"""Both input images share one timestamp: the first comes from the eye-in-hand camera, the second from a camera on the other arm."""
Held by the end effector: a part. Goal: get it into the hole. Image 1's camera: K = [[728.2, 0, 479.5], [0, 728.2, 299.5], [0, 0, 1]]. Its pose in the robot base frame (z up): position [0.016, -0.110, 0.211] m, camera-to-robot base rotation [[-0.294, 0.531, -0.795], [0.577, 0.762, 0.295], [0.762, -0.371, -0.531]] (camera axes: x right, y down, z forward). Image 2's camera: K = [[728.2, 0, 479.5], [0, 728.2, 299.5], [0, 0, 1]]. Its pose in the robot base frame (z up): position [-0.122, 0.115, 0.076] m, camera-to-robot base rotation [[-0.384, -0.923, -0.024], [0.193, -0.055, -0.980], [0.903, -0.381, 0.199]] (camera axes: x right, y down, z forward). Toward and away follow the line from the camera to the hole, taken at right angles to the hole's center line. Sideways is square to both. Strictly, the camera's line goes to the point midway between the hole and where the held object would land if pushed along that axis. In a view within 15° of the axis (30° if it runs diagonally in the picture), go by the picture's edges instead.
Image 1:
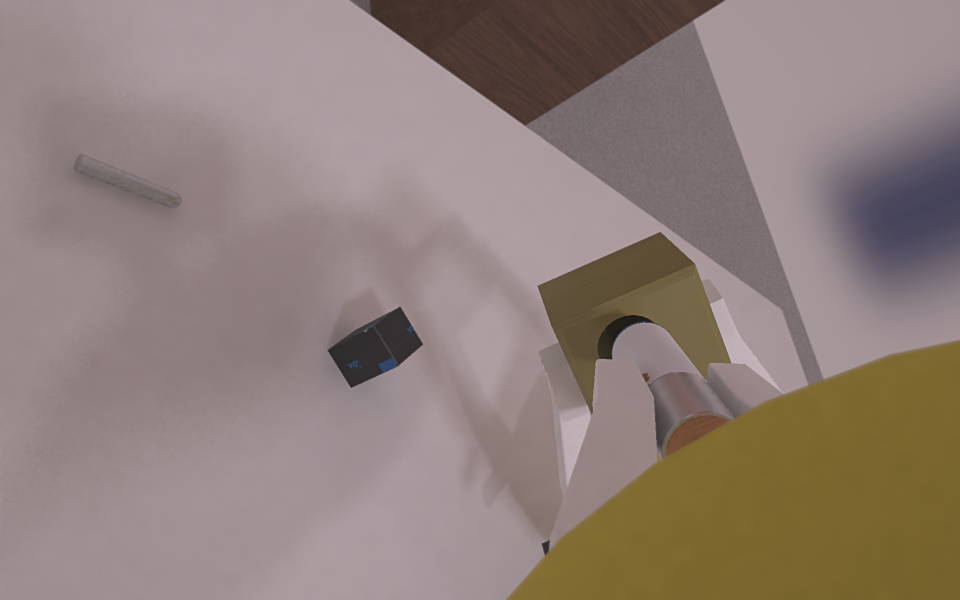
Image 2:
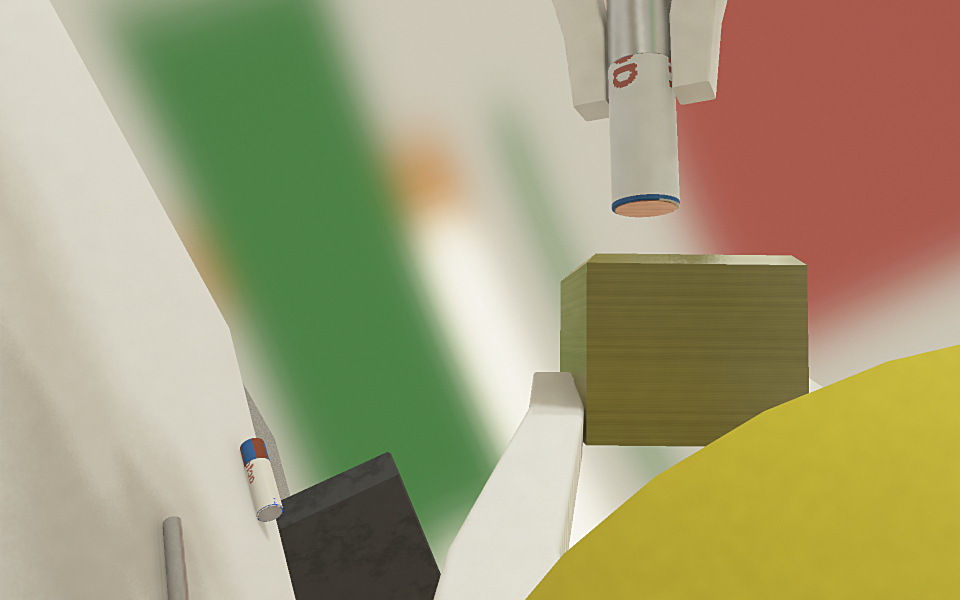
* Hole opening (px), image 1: [630, 346]
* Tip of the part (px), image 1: [642, 350]
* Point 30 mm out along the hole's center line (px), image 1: [663, 403]
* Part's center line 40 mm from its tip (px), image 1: [689, 426]
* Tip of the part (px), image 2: [645, 209]
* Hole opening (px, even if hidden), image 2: [644, 268]
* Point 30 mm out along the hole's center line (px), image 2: [643, 125]
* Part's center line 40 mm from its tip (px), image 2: [639, 34]
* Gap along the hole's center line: 13.1 mm
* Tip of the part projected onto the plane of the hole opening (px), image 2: [645, 270]
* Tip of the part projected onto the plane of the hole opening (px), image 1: [629, 329]

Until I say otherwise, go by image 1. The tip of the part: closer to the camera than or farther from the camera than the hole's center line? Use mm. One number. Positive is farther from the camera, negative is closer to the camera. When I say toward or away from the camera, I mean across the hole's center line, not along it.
-4.2

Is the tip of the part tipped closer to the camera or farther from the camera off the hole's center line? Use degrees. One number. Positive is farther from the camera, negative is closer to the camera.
+5

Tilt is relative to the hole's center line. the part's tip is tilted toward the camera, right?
no

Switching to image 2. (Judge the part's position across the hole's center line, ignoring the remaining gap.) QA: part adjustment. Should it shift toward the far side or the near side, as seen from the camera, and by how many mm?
Near side, 4.6 mm

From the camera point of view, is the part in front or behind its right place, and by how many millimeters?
Behind, 4.6 mm

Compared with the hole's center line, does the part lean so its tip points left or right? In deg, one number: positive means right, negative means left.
+2

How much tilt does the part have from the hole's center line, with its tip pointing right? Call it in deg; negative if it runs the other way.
+2
